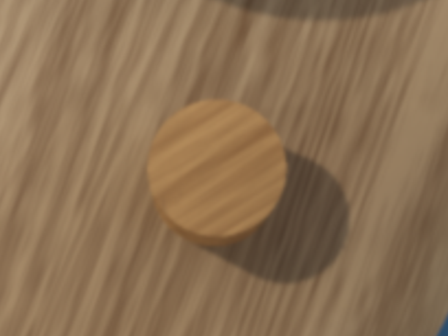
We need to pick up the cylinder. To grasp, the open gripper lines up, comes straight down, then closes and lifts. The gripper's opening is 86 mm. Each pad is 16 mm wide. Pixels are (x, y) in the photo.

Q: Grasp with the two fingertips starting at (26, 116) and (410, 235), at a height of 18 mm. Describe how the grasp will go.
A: It's held firmly, and lifts cleanly.
